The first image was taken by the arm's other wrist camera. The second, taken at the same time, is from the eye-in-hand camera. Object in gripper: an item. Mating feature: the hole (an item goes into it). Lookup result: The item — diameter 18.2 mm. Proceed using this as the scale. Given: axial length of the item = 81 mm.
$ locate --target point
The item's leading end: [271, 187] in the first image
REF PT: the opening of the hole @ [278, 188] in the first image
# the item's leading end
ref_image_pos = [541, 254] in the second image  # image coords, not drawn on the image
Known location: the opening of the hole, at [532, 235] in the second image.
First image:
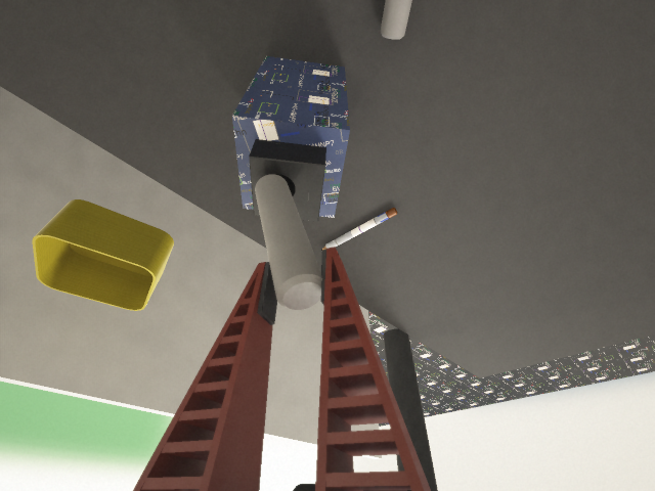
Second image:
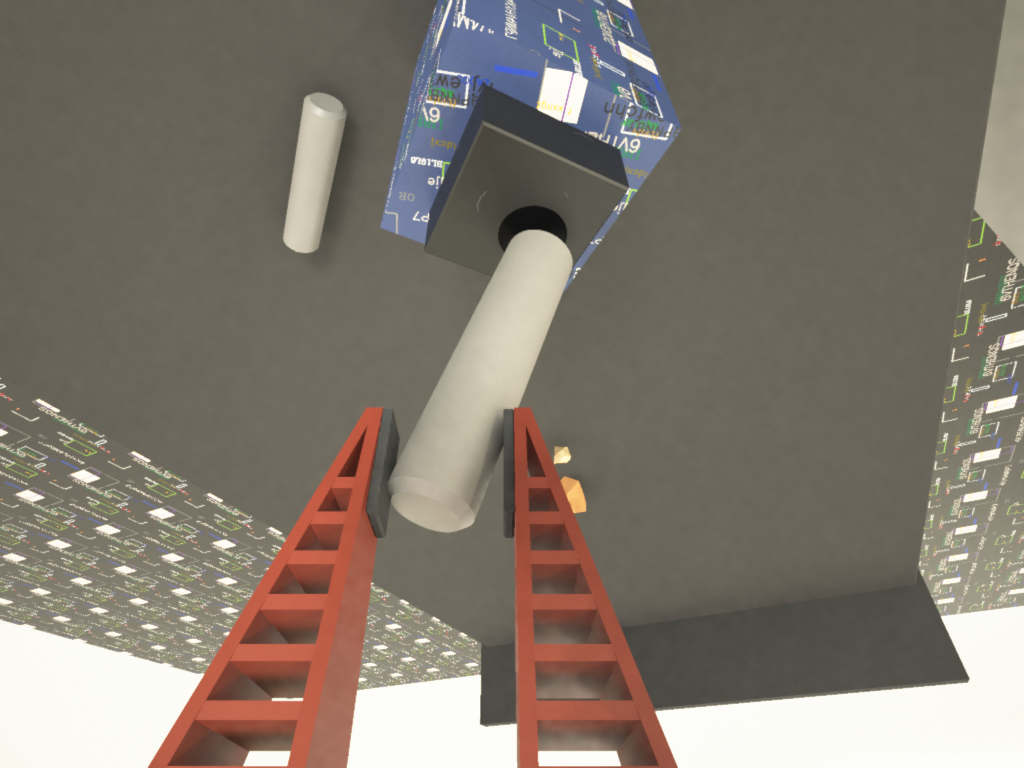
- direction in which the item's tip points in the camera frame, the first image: [-0.28, -0.62, 0.73]
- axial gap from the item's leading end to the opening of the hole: 3 mm
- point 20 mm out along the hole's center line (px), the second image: [535, 284]
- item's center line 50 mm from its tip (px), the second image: [480, 391]
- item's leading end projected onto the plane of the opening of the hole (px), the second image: [541, 246]

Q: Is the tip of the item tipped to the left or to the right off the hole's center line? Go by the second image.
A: right

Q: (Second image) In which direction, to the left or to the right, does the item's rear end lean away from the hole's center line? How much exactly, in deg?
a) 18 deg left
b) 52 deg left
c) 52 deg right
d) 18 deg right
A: a

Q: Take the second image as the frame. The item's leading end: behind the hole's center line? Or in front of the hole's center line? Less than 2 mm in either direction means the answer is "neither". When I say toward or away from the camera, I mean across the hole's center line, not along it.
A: behind
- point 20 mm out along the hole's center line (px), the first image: [274, 210]
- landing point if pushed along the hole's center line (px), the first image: [272, 184]
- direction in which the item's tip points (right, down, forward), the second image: [0.31, -0.74, 0.59]
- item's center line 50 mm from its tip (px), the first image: [287, 243]
